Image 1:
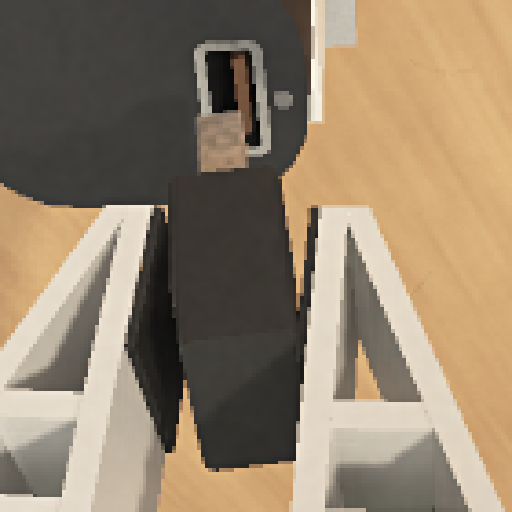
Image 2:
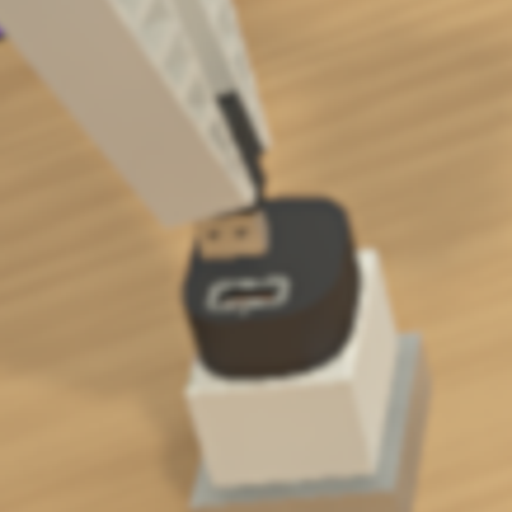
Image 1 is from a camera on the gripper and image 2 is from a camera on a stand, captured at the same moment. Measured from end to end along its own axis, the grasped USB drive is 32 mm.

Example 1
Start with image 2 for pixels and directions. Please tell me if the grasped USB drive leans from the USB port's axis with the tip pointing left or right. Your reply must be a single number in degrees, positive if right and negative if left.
1.9
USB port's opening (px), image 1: (233, 100)
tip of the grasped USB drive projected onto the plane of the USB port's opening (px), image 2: (249, 293)
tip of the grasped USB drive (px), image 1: (224, 162)
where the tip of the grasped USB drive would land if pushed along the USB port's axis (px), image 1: (233, 99)
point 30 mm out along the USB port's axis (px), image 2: (212, 164)
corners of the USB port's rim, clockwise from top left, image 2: (218, 288), (282, 283), (278, 299), (214, 305)
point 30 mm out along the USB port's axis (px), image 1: (208, 296)
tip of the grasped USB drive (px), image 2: (236, 247)
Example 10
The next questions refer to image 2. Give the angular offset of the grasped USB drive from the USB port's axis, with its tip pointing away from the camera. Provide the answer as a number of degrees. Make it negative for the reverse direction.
7.4
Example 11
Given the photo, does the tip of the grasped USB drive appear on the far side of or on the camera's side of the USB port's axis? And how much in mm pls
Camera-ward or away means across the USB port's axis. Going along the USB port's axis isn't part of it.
0.0 mm
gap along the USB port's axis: 11.0 mm
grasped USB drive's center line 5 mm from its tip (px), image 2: (230, 227)
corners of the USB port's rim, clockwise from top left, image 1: (204, 51), (251, 49), (261, 146), (216, 148)
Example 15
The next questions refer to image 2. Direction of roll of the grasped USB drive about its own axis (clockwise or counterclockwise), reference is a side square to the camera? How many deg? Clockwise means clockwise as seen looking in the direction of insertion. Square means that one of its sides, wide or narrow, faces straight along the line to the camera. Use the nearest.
Hard to tell from this view: somewhere between 39.0 deg clockwise and 9.0 deg clockwise. I'd look again from closer, or from another side.
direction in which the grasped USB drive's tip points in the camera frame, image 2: [0.16, 0.76, 0.63]
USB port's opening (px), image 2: (248, 294)
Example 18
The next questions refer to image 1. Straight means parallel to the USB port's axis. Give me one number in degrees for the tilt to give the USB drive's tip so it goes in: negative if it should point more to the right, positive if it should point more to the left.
-7.3°
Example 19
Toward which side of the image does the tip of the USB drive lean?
Left
